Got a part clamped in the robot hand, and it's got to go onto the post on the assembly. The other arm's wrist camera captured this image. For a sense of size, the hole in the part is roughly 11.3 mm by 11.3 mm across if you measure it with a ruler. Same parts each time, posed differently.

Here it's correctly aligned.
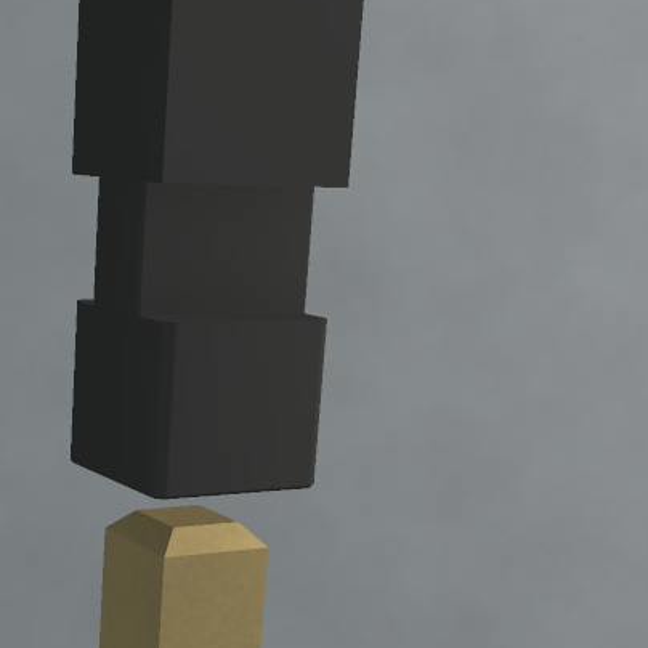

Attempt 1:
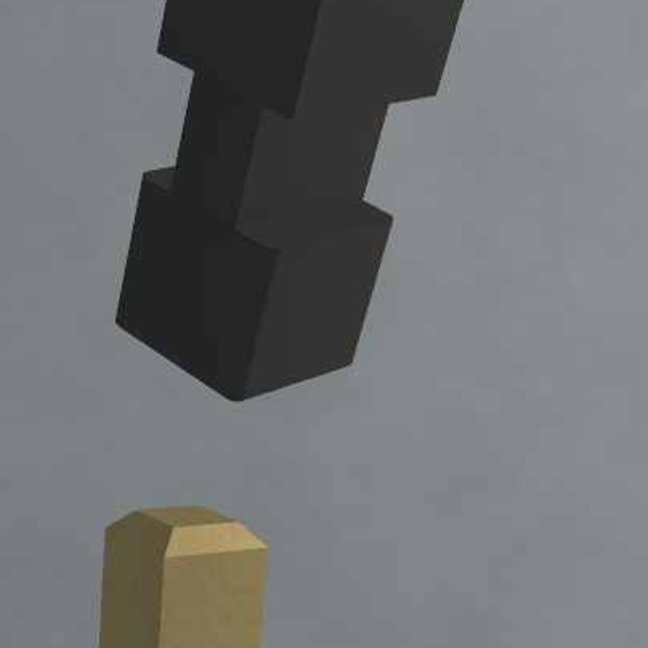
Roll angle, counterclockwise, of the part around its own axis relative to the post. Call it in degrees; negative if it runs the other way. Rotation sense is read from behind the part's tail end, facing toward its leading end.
15

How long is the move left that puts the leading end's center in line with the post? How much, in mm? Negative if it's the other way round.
3.2

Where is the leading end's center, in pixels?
(233, 344)

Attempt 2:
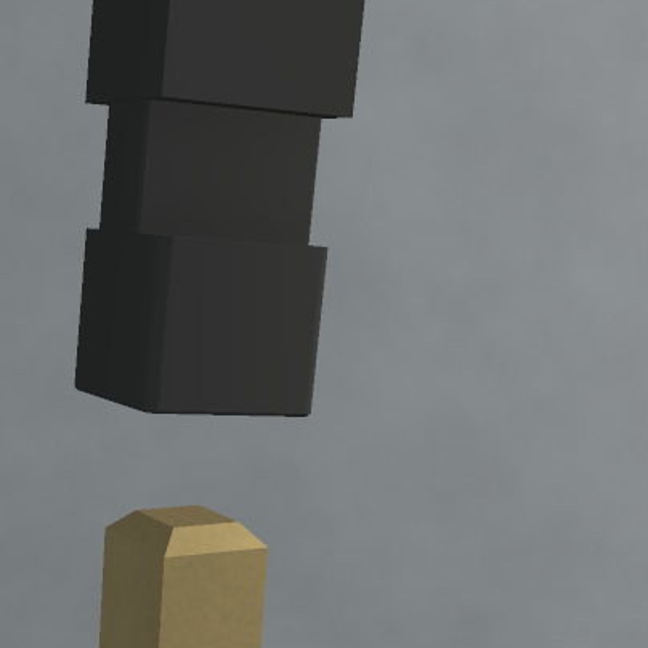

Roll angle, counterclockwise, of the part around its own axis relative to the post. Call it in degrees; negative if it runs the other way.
-5

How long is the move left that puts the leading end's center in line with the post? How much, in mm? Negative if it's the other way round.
-0.4

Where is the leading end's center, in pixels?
(189, 402)

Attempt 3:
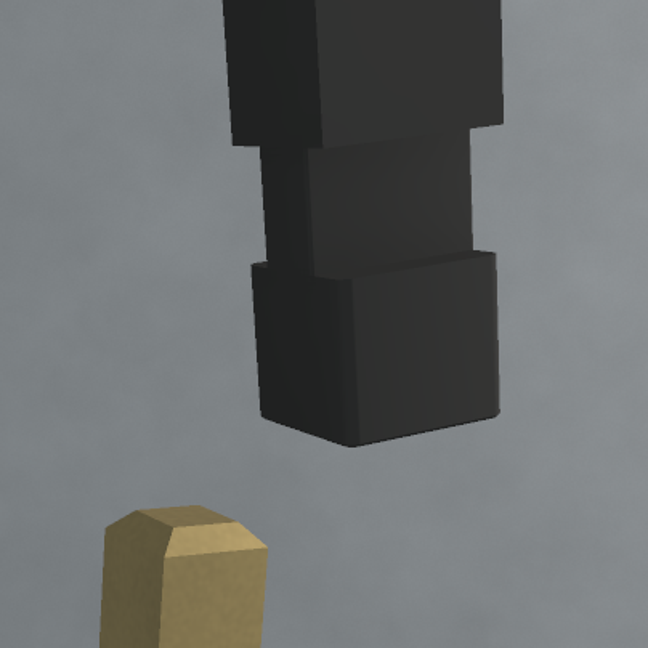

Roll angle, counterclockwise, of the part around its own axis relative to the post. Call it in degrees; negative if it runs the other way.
-4

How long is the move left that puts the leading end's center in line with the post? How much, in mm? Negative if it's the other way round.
16.5

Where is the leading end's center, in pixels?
(377, 417)
